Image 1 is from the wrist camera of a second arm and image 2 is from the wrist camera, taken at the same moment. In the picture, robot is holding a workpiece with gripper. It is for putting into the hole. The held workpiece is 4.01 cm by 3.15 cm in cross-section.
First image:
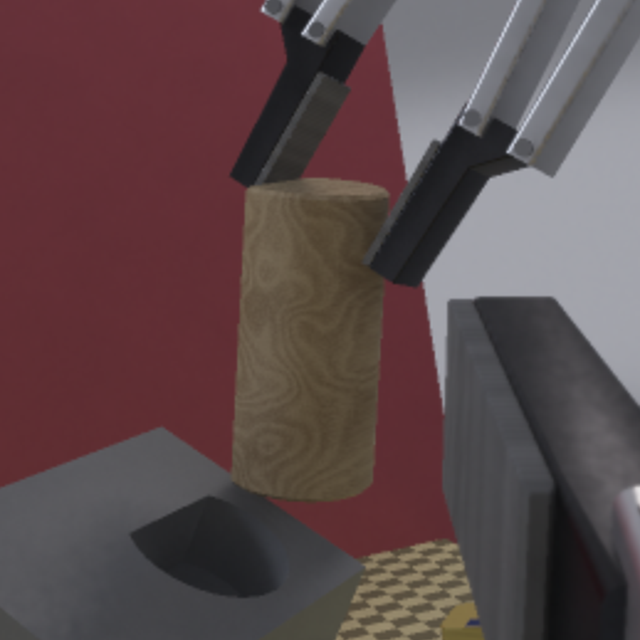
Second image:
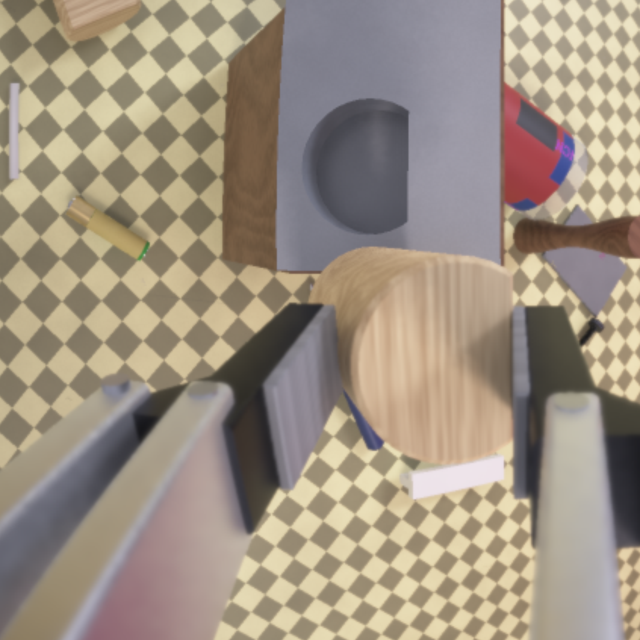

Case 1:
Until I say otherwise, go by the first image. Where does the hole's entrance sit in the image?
(208, 540)

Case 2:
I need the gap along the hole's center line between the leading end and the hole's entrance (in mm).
3.6 mm

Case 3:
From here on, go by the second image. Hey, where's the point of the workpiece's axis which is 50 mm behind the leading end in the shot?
(416, 339)

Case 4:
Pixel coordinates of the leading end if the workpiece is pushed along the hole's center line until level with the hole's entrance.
(374, 312)

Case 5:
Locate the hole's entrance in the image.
(368, 166)

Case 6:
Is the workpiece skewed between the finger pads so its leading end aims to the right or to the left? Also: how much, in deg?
Left, 23°

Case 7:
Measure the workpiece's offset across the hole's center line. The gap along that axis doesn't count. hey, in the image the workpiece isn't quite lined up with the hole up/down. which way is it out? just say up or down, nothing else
down

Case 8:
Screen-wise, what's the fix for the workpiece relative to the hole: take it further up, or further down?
Take it further up on the screen.

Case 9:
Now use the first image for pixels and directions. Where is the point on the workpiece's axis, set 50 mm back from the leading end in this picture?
(308, 295)

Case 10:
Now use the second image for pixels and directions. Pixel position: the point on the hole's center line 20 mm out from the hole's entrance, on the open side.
(357, 159)

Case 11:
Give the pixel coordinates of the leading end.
(373, 313)

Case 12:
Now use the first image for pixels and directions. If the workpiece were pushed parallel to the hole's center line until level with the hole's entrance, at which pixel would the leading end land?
(294, 488)

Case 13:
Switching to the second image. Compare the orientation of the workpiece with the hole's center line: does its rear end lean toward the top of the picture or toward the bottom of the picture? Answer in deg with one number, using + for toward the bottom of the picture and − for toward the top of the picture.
0

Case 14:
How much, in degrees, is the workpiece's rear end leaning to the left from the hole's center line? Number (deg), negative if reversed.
-19

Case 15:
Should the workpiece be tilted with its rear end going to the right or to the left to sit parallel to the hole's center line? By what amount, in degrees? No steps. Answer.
Left, 19°

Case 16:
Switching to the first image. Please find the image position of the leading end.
(298, 477)
